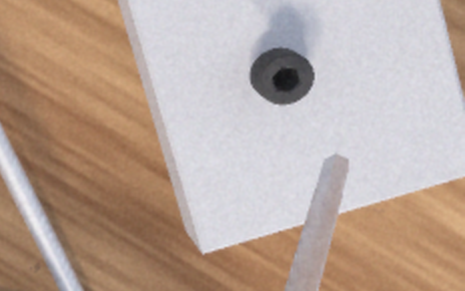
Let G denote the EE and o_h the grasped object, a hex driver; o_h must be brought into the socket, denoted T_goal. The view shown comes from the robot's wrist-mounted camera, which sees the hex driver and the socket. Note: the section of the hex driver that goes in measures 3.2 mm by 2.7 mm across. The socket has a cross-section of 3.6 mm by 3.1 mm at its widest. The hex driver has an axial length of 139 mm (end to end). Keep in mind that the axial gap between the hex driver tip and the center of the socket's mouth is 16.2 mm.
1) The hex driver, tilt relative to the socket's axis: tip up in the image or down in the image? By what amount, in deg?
up, 9 degrees
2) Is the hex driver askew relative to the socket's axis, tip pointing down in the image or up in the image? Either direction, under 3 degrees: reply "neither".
up
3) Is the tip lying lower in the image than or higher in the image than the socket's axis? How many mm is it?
lower, 7.6 mm
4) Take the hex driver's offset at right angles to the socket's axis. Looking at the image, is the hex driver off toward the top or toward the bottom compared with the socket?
It's off toward the bottom of the image.
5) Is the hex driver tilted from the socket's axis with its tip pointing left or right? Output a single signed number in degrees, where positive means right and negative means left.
19
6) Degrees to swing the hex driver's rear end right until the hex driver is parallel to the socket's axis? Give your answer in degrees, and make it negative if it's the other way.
19
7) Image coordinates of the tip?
[336, 164]
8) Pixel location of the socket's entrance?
[286, 79]
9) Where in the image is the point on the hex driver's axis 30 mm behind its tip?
[309, 259]
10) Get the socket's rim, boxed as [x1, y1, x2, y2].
[273, 67, 300, 91]
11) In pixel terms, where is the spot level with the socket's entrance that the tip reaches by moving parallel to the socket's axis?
[301, 136]
